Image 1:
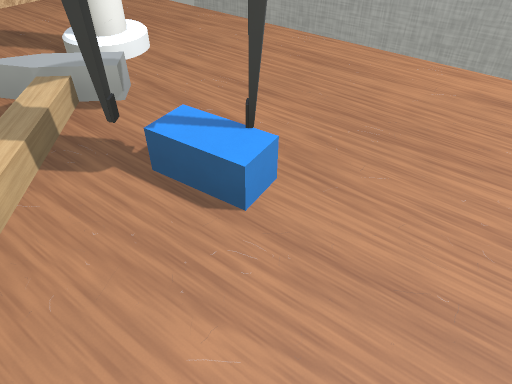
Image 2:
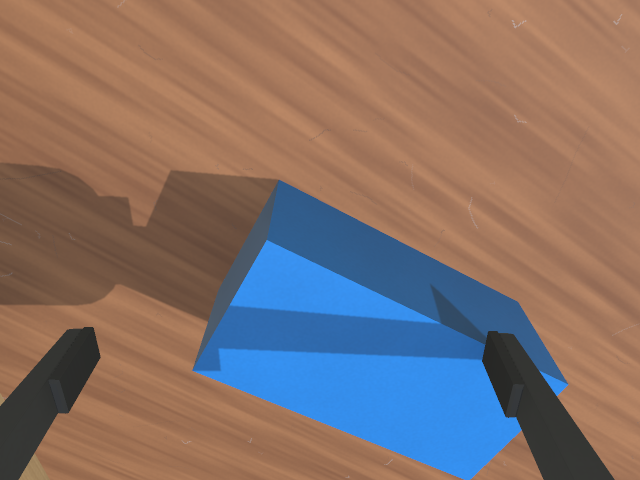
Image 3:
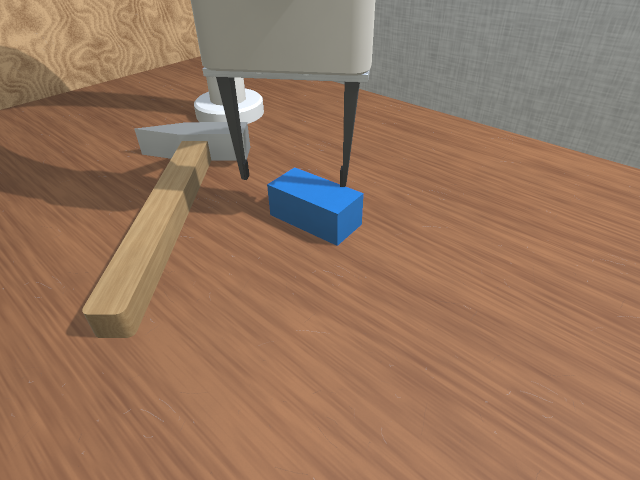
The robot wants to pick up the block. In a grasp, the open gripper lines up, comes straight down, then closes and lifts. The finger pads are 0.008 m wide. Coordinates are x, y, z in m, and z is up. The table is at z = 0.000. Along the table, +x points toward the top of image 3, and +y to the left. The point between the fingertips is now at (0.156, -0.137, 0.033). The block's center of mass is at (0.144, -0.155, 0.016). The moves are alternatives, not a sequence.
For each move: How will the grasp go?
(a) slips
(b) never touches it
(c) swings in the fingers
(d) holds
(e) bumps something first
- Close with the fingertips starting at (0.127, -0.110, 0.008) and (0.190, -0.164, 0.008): d
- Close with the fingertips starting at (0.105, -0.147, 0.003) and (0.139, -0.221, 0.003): a
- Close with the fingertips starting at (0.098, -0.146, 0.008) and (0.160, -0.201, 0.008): d
